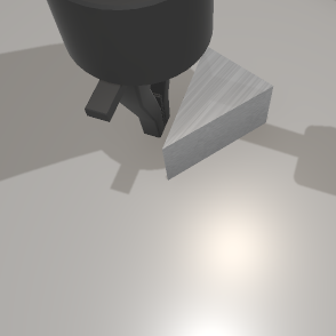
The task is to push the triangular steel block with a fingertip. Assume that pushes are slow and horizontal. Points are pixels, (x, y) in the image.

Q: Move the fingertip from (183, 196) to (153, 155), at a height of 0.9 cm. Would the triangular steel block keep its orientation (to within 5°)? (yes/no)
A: no

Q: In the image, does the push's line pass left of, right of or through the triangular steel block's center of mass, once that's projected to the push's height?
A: Left of it

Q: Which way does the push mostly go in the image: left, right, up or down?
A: up
